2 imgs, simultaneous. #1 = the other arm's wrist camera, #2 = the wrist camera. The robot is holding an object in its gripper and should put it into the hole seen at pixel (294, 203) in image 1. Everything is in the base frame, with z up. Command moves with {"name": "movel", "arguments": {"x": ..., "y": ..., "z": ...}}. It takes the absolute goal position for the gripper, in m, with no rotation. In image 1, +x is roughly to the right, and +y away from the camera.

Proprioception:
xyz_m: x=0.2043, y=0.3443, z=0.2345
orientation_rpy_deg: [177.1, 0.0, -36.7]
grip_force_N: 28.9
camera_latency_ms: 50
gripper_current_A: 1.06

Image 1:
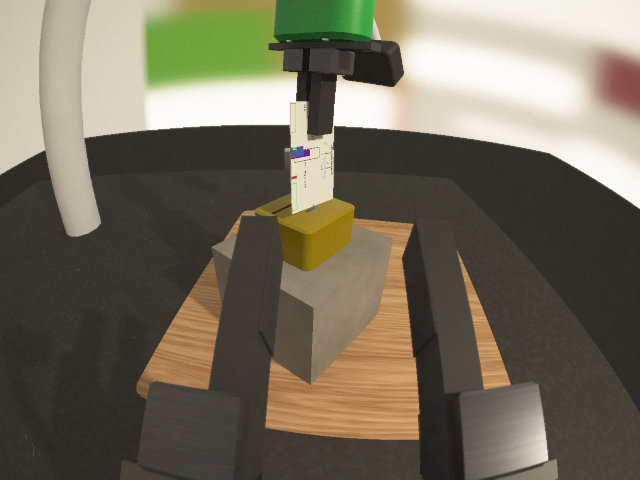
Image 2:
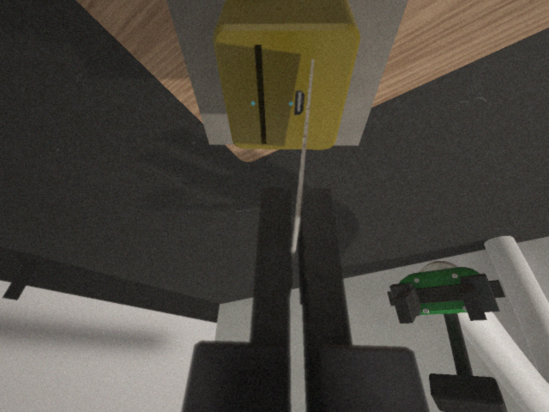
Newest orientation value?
[177.1, 0.0, -36.7]
